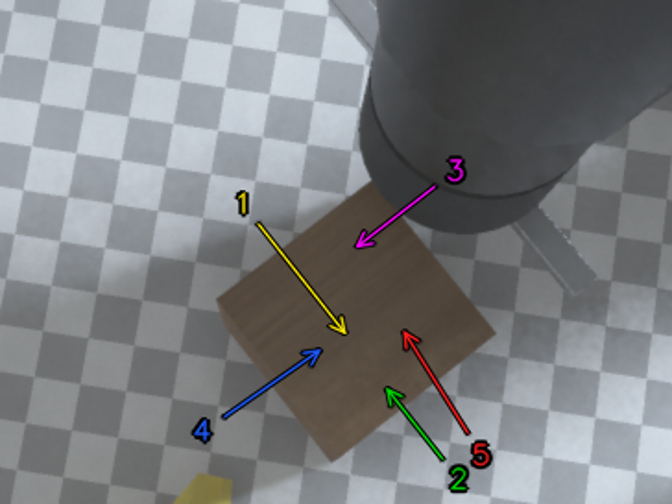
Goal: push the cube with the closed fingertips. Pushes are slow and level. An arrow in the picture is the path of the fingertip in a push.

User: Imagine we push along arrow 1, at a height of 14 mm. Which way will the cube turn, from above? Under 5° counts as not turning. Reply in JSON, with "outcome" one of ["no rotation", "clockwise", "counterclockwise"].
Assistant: {"outcome": "no rotation"}
